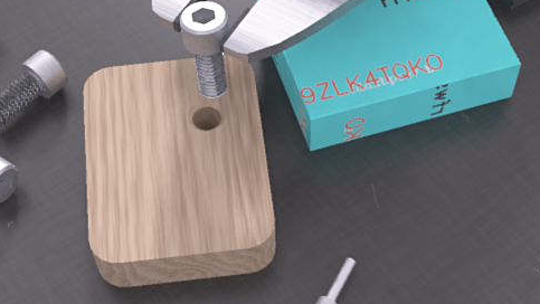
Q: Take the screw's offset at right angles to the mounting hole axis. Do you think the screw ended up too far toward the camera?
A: No

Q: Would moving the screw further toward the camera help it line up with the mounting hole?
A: Yes

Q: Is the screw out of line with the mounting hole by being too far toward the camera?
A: No

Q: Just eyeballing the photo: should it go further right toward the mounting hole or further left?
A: It should go further left.

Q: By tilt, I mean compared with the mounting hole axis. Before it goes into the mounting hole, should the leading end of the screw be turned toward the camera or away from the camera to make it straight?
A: away
